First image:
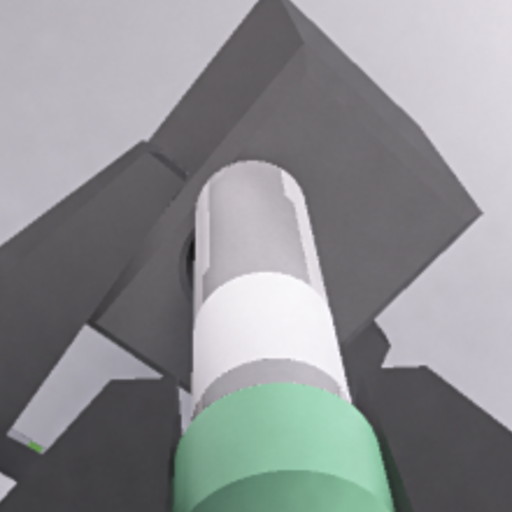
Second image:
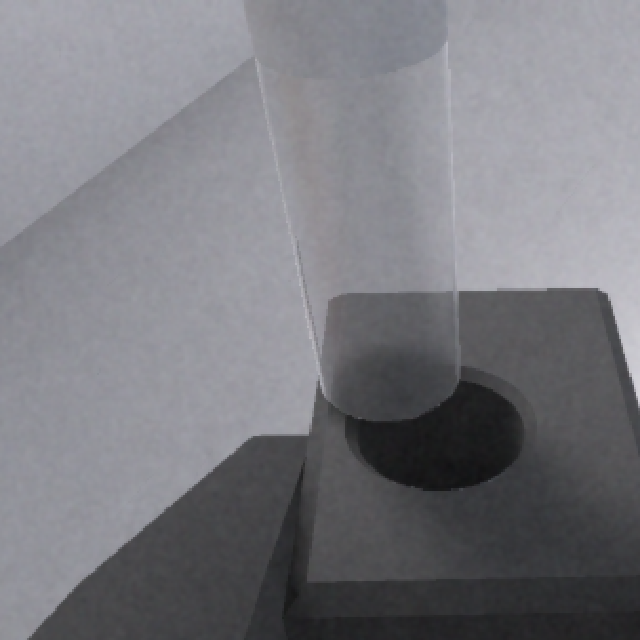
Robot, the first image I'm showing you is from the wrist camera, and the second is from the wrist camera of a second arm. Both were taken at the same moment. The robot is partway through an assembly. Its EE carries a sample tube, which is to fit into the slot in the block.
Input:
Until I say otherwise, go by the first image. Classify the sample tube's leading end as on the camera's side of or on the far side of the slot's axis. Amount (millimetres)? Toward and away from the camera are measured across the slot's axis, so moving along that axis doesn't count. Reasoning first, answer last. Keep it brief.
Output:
The first image: tip at (250, 212), slot at (247, 268)
The second image: tip at (391, 380), slot at (440, 422)
Let g be the gap along the axis, d the offset away from the first image's camera, and s the offset to the right in the first image
s ≈ 2.2 mm
In the first image it looks -8.0 mm out along the axis: 0.44 g + 0.9 d - 0.02 s = -8.0
In the second image it looks 5.1 mm out along the axis: 0.76 g - 0.4 d + 0.51 s = 5.1
Solving: g = 0.5 mm, d = -9.1 mm
Answer: camera's side, 9.1 mm
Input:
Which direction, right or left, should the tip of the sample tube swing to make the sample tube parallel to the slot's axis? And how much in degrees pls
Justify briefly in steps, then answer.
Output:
Tip at (250, 212)
50 mm back along its center line: (269, 397)
If it were straight, that would be at (289, 395)
The difference has a component of 20.2 px left
At about 9.37 px/mm, that's 20.2 / 9.37 = 2.2 mm
Its tail end leans asin(2.2 / 50) = 3° that way, so its tip points right
Answer: left, 3°
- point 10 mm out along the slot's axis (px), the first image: (252, 298)
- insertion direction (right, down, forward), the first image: [-0.07, -0.61, 0.79]
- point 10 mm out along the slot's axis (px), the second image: (439, 349)
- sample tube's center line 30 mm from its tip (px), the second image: (360, 123)
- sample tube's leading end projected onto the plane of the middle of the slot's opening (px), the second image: (391, 383)
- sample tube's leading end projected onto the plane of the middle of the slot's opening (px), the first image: (250, 211)
